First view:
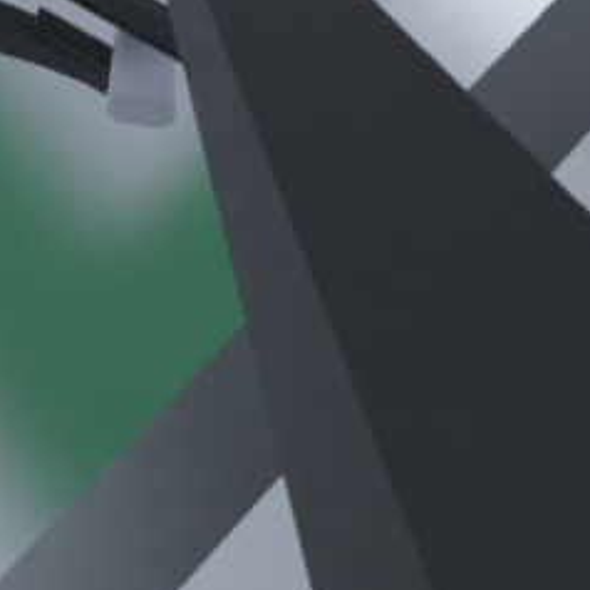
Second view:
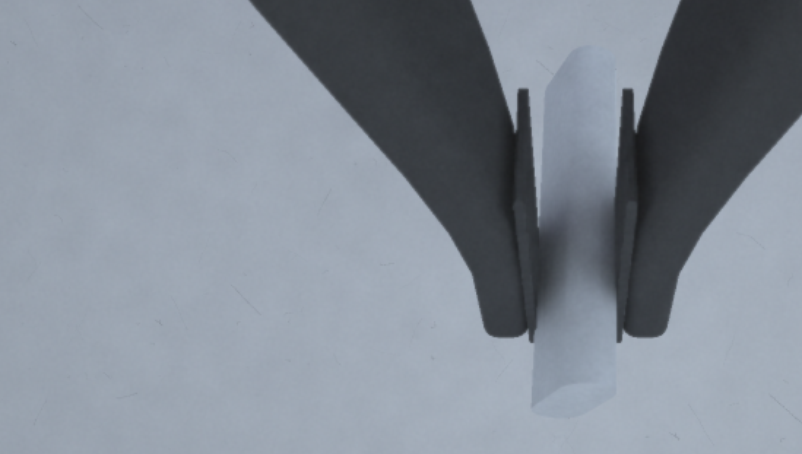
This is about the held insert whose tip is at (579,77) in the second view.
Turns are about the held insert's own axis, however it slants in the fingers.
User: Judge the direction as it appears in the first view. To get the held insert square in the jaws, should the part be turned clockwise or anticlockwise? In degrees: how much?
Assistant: 24° clockwise
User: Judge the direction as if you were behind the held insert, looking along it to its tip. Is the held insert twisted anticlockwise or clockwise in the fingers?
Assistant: Clockwise
